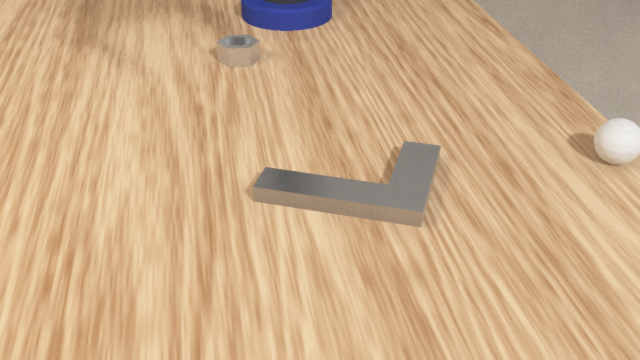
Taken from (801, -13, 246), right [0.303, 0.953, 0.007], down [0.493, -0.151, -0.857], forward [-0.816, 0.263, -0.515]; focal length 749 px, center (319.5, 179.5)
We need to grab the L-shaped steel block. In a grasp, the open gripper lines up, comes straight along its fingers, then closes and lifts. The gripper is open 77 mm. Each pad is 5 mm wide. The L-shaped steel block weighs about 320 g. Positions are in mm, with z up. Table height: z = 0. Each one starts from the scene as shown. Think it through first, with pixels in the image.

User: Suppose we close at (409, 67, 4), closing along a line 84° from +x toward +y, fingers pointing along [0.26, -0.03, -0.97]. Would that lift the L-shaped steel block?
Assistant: Open fingertips: (184, 188) and (308, 176)
Their height above the table: 4 mm
Way in: clear.
The fingers overlap it by 7 mm from their tips.
They only catch its edge, so the first finger pushes it aside.
Answer: No.

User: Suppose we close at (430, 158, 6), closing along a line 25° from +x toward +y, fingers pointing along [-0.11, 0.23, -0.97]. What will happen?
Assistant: Open fingertips: (354, 153) and (444, 199)
Their height above the table: 6 mm
Way in: clear.
The fingers overlap it by 6 mm from their tips.
Width at the pads: 34 mm
Once gripped, the pads press on it about 30° from head-on.
Weight: about 320 g
Center of mass: (368, 186)
That's more twist than the pads can resist.
Answer: It swings in the fingers, since they grip too far from its center of mass.

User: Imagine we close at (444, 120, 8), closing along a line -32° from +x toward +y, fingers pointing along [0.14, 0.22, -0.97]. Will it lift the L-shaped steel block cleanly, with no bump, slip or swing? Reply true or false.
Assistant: Open fingertips: (333, 228) and (360, 162)
Their height above the table: 8 mm
Way in: clear.
The fingers overlap it by 4 mm from their tips.
Width at the pads: 24 mm
Once gripped, the pads press on it head-on.
Weight: about 320 g
Center of mass: (368, 186)
The pads can hold that.
Answer: true

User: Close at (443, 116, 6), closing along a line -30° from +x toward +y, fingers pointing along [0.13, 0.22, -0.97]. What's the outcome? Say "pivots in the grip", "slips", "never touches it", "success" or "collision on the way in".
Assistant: Open fingertips: (328, 232) and (353, 165)
Their height above the table: 6 mm
Way in: clear.
The fingers overlap it by 5 mm from their tips.
Width at the pads: 24 mm
Once gripped, the pads press on it head-on.
Weight: about 320 g
Center of mass: (368, 186)
The pads can hold that.
Answer: success
